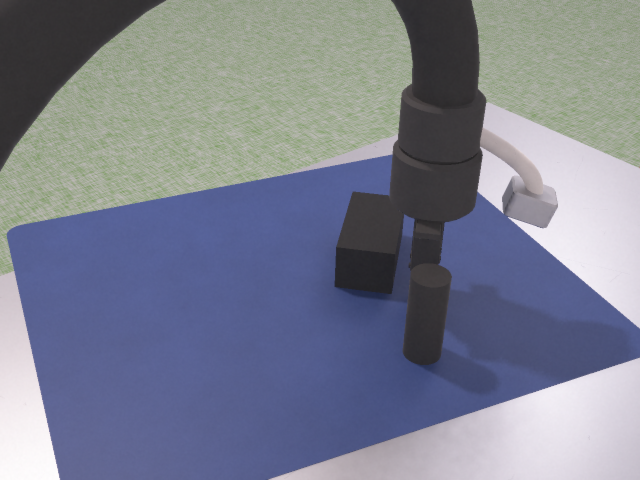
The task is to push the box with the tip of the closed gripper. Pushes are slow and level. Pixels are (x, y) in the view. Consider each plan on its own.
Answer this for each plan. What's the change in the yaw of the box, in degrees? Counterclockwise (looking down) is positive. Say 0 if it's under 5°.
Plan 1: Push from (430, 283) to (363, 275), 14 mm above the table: -32
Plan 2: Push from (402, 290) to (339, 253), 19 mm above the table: -33
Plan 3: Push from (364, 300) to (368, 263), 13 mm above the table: 0
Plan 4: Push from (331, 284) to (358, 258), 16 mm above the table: 0
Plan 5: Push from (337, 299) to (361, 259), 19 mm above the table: 0
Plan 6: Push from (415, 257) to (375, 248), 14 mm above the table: 0
